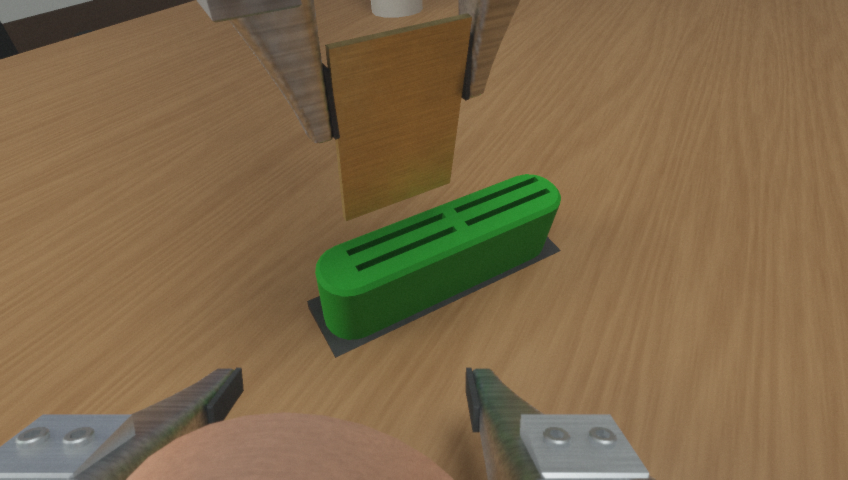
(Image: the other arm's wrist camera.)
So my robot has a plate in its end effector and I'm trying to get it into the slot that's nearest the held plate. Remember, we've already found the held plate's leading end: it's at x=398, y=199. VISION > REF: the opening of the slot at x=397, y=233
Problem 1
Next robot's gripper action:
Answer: It's lined up and straight, so guide it straight in.

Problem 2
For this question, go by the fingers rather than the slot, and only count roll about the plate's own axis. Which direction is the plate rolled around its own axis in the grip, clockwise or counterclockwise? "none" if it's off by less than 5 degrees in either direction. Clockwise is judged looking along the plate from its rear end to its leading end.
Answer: none
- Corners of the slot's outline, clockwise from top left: x=345, y=250, x=442, y=212, x=446, y=217, x=349, y=256
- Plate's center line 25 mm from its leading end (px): x=400, y=140
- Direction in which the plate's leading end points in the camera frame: [-0.05, 0.64, 0.76]
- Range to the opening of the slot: 17.5 cm
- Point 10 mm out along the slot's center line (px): x=398, y=214
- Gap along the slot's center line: 17 mm
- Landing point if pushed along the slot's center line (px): x=397, y=233
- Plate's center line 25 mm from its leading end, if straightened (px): x=400, y=140
